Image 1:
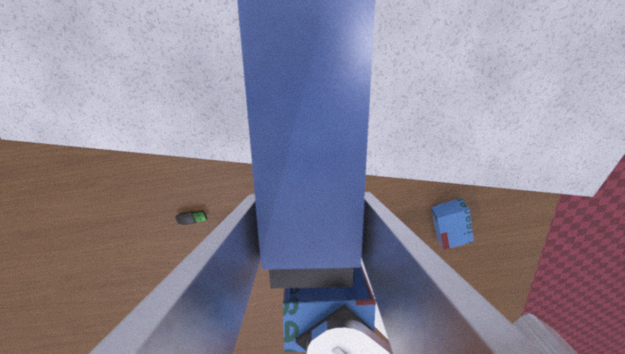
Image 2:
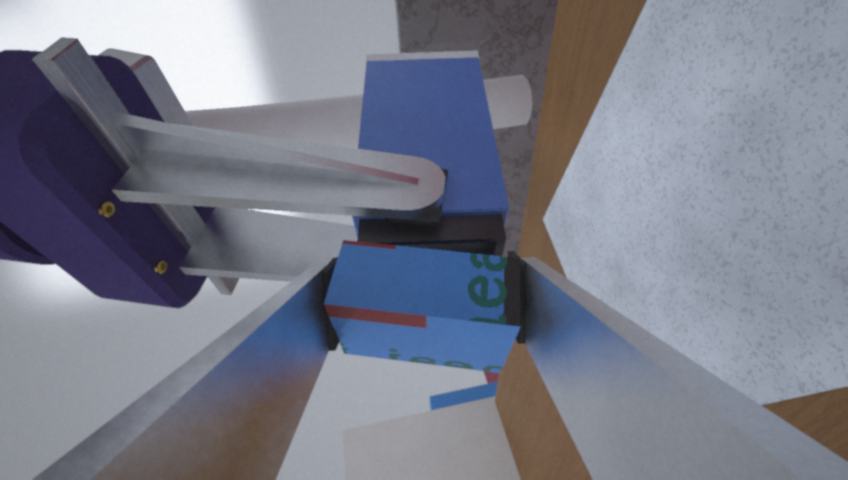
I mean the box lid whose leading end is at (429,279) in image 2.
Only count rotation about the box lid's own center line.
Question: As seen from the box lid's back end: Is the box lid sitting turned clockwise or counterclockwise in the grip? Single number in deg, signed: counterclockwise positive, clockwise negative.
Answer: -1
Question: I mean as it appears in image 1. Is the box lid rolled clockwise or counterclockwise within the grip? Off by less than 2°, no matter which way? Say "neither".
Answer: neither
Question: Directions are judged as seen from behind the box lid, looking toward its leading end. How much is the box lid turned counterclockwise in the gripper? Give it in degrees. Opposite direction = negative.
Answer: -1
